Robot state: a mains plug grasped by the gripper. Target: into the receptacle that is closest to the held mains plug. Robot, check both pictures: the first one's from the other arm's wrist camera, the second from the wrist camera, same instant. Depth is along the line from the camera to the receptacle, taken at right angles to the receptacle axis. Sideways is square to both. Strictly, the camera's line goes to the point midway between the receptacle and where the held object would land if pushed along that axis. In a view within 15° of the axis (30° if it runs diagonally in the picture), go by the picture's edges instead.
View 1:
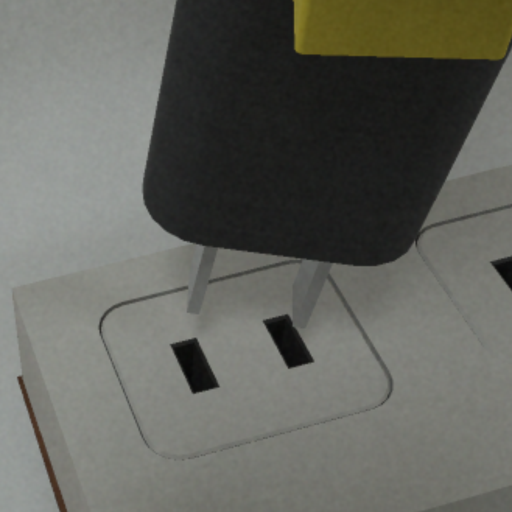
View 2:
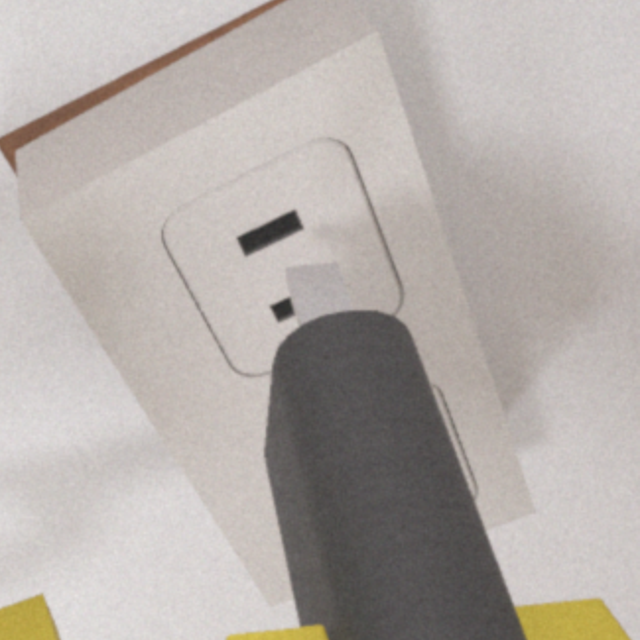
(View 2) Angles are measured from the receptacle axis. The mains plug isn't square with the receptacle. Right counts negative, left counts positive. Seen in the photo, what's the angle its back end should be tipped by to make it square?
-5°
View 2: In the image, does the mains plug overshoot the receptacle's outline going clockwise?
Yes.
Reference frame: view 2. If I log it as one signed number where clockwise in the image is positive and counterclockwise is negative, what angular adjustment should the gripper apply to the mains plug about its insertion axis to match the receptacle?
-23°
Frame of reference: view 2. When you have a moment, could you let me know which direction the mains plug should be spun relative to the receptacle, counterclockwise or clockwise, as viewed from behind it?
Counterclockwise
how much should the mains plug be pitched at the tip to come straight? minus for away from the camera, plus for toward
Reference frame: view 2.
-5°
